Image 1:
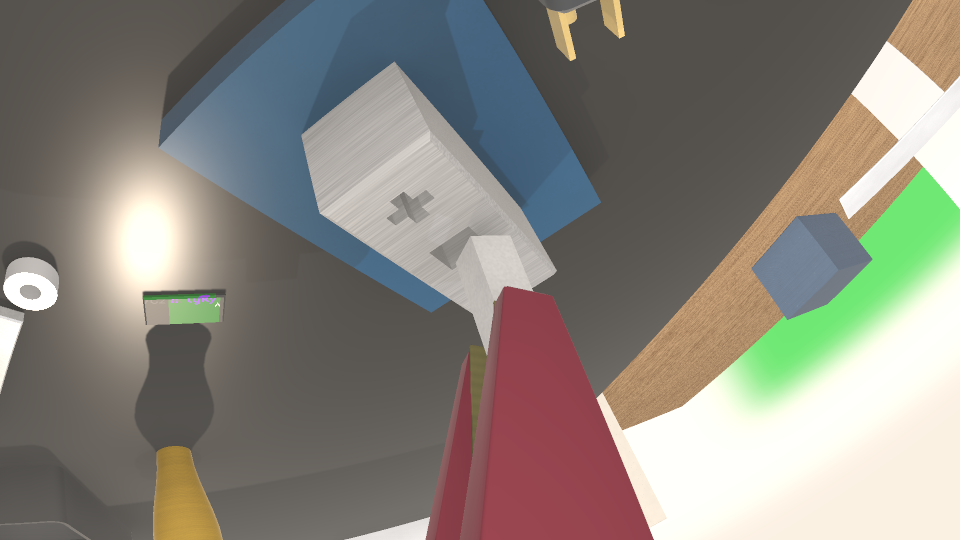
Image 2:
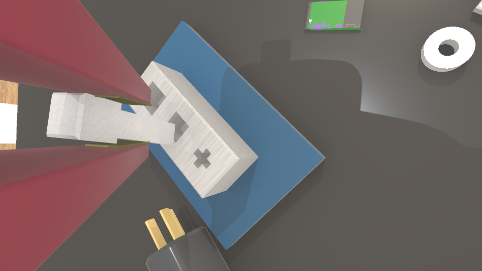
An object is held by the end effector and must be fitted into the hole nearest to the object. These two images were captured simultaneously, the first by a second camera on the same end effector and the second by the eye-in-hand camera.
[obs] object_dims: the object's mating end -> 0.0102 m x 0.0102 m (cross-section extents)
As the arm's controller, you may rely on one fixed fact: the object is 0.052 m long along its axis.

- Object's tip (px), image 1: [482, 249]
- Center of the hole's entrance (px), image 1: [460, 249]
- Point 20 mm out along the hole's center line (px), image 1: [491, 317]
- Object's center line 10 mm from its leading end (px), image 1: [495, 285]
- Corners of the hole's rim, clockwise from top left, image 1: [429, 252], [468, 226], [489, 245], [452, 270]
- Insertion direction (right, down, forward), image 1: [-0.37, -0.77, 0.53]
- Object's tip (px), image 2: [165, 133]
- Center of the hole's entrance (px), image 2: [175, 126]
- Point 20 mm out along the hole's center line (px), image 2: [147, 123]
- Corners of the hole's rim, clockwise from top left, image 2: [176, 111], [189, 126], [175, 142], [163, 127]
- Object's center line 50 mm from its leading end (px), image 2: [70, 116]
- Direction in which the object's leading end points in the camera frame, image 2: [0.35, 0.09, 0.93]
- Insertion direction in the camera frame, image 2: [0.41, 0.03, 0.91]
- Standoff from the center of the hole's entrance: 3.8 mm
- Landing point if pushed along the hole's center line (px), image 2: [170, 134]
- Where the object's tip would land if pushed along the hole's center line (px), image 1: [476, 237]

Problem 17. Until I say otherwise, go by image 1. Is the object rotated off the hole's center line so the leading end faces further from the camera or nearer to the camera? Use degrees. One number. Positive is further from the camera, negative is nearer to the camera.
-1

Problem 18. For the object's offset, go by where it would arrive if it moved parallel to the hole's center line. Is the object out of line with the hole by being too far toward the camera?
Yes

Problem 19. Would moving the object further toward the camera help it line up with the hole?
No

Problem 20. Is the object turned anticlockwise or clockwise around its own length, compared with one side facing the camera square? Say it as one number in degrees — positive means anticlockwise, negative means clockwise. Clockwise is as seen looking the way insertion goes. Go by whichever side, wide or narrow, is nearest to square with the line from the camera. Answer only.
-33

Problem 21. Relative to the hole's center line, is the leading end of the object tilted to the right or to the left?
Right

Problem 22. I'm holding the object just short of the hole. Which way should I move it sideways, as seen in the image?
Left.
